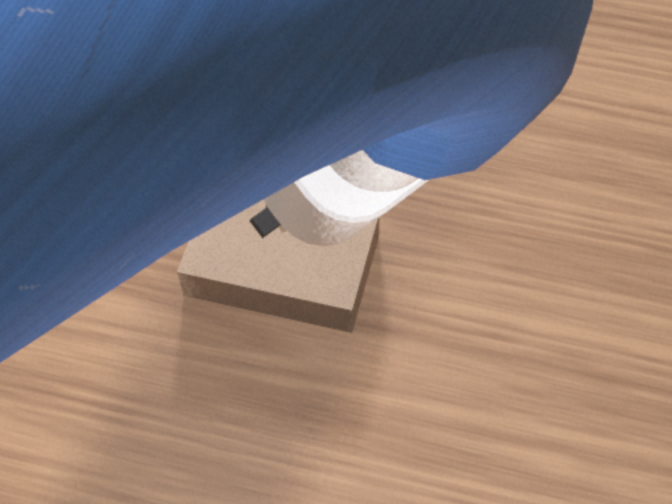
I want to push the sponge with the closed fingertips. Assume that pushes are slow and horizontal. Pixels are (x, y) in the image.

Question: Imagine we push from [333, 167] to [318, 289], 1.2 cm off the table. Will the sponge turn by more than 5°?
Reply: Yes.
